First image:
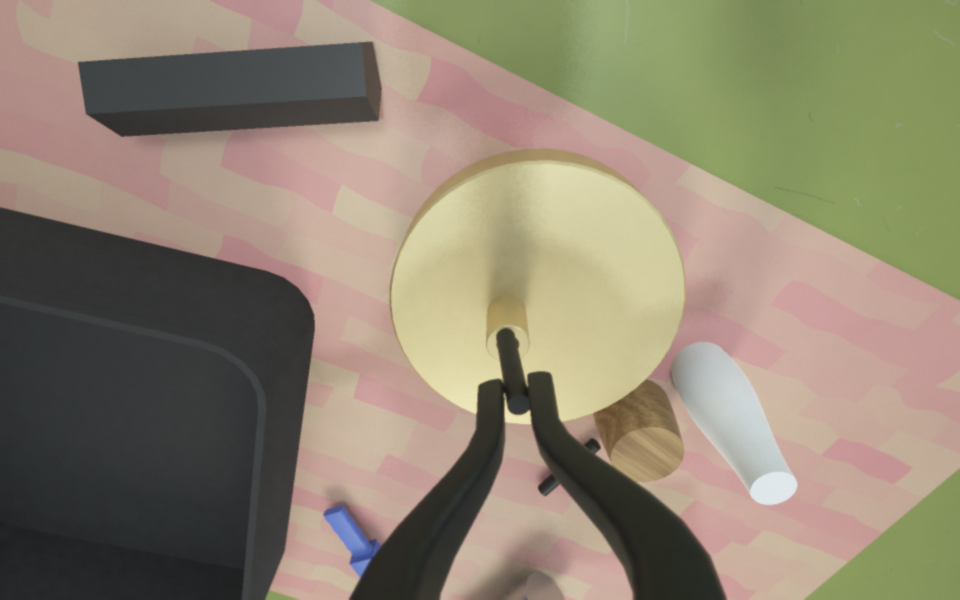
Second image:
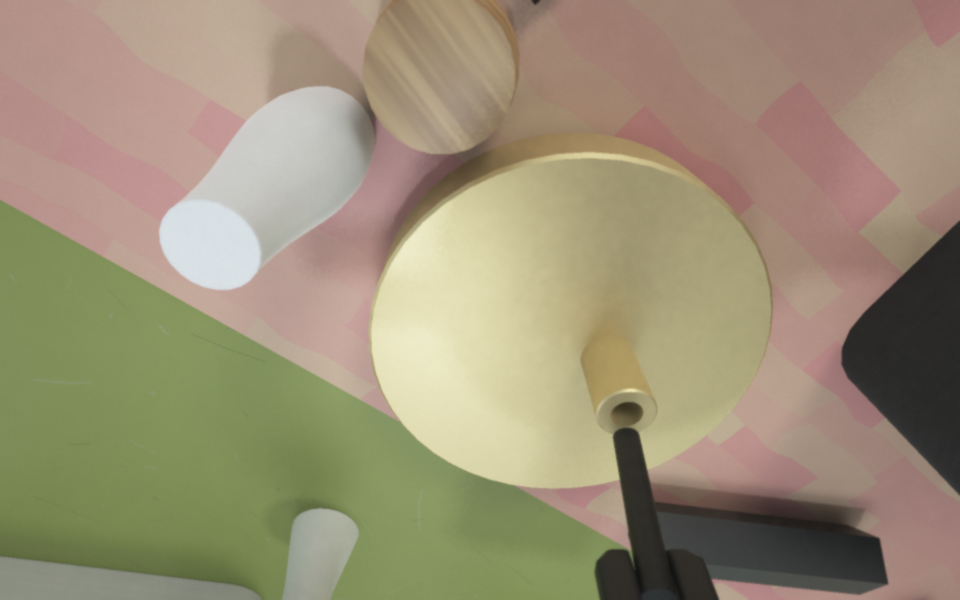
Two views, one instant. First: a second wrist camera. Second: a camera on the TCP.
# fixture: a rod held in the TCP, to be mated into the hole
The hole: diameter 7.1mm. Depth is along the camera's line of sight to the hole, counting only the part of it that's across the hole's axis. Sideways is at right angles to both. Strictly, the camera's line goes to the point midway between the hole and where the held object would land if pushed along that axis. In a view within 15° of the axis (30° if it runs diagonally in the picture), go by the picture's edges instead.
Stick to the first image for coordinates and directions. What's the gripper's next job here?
Swing the rod's back end 4° left and 3° farther from the camera, pivoting on its tip. Shift the rod 1 mm right and 4 mm farther from the camera. Then push it straight in.
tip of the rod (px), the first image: (505,336)
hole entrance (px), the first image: (507,344)
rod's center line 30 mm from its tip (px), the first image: (516,392)
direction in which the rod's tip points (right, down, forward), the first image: [-0.05, -0.40, 0.92]
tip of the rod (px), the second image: (626,436)
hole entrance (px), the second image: (626,414)
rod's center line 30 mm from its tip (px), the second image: (651,567)
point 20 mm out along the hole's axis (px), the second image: (652,487)
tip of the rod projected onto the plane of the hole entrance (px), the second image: (623,428)
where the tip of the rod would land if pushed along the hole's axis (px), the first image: (505,332)

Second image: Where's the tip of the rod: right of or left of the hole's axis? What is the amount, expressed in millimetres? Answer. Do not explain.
left, 2 mm

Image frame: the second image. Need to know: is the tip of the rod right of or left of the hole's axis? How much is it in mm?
left, 2 mm
